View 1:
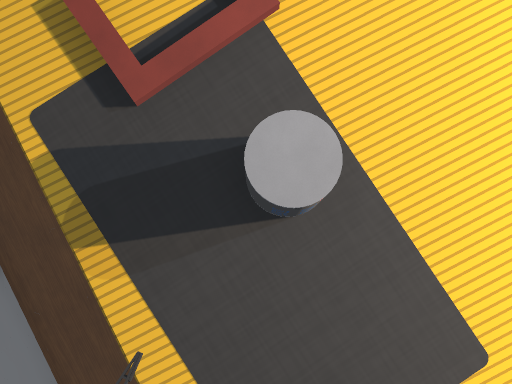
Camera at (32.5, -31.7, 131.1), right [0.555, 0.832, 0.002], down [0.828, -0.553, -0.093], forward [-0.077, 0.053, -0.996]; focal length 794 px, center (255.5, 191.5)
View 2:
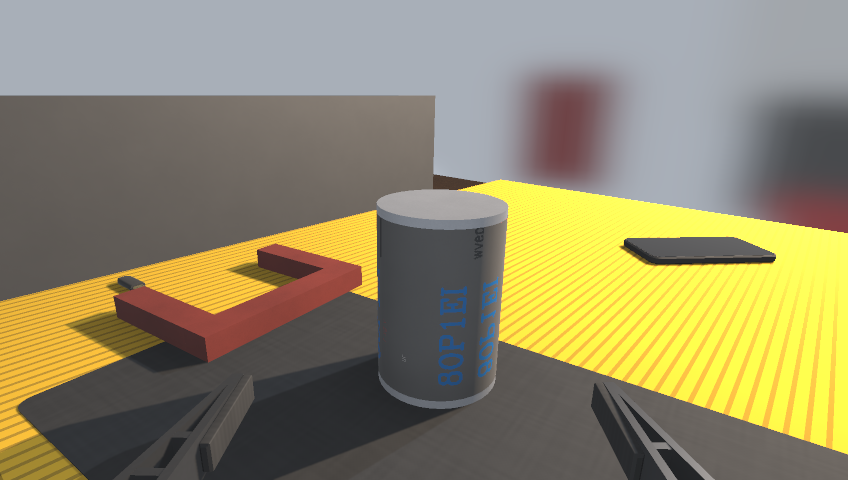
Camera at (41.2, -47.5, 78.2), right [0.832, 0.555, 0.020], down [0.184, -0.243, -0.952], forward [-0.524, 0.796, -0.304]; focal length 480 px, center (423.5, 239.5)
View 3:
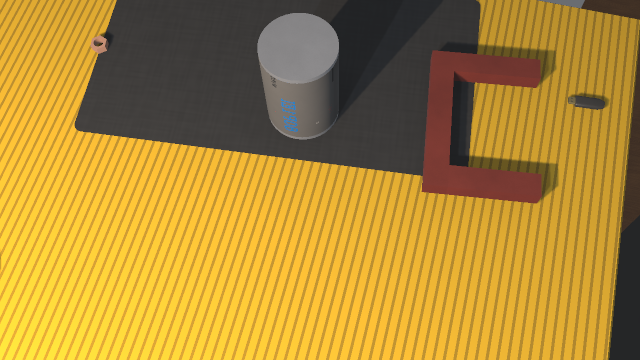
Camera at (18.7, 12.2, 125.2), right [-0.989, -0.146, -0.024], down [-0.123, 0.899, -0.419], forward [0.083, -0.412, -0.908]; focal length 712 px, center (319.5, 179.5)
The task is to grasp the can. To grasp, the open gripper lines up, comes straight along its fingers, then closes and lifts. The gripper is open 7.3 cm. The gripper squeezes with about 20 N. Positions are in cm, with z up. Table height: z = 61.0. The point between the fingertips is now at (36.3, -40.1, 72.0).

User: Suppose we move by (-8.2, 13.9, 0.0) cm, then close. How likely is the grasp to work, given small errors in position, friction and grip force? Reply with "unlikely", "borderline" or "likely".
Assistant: borderline
